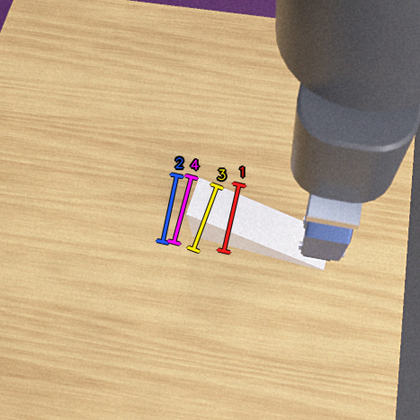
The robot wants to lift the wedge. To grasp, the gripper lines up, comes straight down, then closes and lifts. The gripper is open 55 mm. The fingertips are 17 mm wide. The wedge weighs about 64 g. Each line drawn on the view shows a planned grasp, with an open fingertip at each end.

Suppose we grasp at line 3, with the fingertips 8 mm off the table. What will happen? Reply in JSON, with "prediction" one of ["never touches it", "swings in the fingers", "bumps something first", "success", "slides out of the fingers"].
{"prediction": "success"}
